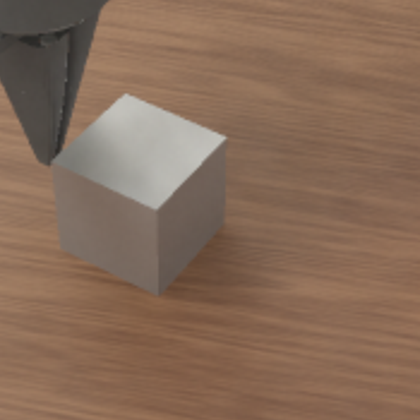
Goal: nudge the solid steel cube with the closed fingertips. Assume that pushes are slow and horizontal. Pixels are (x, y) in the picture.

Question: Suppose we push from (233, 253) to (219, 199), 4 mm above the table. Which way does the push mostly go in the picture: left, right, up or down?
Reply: up

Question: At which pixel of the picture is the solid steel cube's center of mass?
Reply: (141, 193)

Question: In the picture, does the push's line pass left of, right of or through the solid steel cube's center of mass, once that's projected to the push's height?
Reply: Right of it

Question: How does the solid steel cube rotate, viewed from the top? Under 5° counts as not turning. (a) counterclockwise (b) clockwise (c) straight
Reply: a
